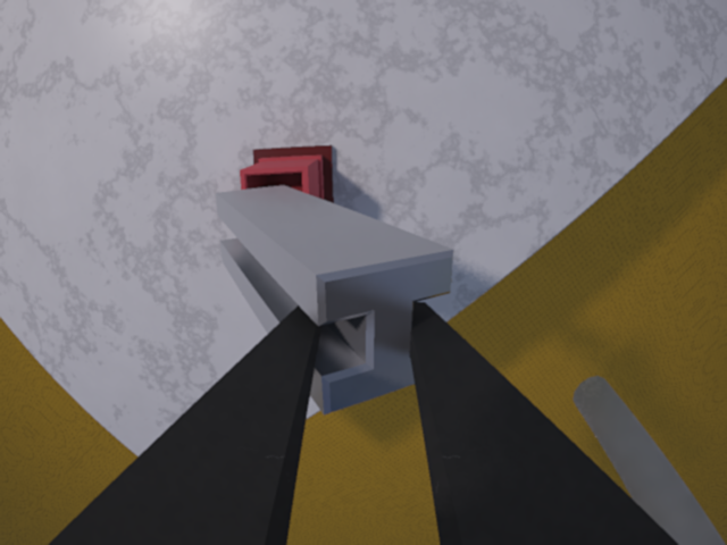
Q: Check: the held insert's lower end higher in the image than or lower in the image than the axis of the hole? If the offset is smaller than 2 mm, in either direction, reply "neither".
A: neither

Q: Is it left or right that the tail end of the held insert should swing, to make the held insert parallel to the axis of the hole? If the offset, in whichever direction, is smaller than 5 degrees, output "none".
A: Left

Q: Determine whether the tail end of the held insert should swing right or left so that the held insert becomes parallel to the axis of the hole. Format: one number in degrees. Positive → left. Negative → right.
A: 29
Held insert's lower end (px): [252, 222]
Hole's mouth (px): [275, 202]
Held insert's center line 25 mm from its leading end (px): [266, 234]
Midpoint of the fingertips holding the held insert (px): [363, 309]
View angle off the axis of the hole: 16 degrees
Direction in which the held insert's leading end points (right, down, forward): [-0.48, -0.29, 0.83]
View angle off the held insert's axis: 18 degrees
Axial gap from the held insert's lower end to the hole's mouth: 52.0 mm
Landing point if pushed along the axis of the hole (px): [275, 202]
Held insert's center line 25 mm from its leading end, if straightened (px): [236, 237]
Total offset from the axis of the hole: 0.2 mm
